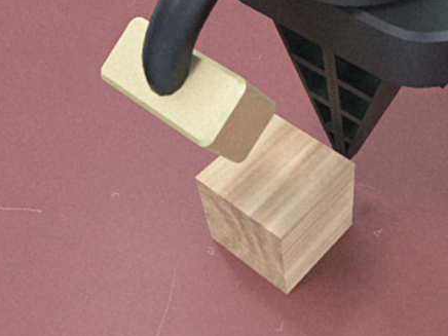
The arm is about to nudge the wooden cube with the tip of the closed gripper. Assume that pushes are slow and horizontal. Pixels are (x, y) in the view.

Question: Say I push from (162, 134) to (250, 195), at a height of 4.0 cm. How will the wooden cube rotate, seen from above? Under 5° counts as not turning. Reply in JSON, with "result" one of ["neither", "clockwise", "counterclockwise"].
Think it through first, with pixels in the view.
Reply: In the view, it goes mostly right.
The center of mass is at (278, 202). Projected to the push's height, it's at (277, 185).
The push's line passes below the center of mass.
Pushing right, below the center of mass, turns it counterclockwise.
Answer: {"result": "counterclockwise"}
